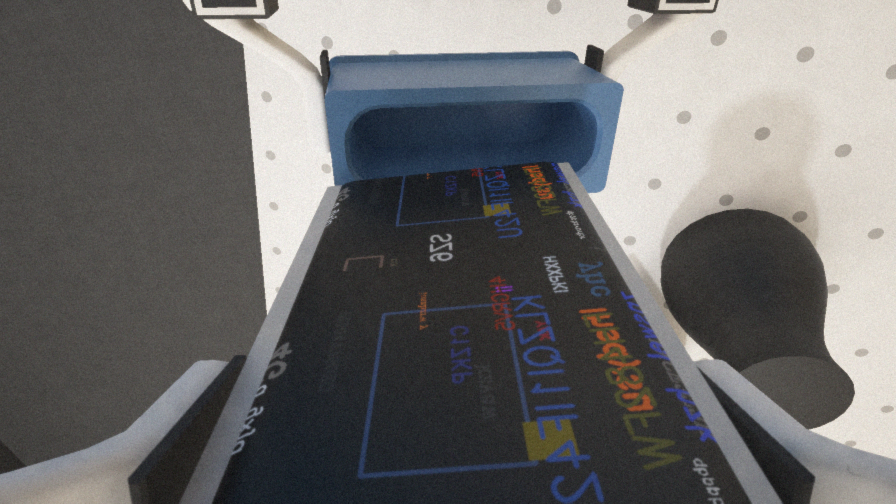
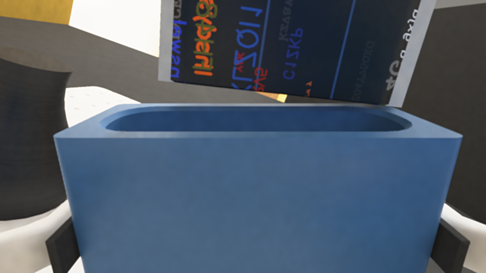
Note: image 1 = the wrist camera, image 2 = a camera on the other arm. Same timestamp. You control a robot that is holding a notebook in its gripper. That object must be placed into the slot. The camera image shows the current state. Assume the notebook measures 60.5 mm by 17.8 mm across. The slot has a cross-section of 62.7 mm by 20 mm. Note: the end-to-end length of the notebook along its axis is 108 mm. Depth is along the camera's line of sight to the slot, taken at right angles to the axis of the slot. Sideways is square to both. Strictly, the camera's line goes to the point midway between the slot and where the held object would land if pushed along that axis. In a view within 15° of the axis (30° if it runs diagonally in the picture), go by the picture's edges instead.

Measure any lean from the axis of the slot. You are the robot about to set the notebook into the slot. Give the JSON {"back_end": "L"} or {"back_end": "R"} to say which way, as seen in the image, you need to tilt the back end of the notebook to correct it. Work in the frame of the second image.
{"back_end": "L"}

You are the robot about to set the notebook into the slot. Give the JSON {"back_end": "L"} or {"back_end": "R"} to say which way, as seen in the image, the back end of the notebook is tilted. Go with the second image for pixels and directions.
{"back_end": "R"}

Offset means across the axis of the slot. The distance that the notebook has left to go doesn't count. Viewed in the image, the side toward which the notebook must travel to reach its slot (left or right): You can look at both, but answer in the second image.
Left

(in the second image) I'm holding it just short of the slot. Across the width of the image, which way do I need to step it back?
To the left.

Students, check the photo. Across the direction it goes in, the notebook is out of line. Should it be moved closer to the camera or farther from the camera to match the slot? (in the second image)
Closer

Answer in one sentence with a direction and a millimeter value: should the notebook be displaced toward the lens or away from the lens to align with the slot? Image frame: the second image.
It should be displaced 13.9 mm toward the lens.

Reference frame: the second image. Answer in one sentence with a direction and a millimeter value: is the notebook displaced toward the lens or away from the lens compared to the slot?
It is displaced 13.9 mm away from the lens.
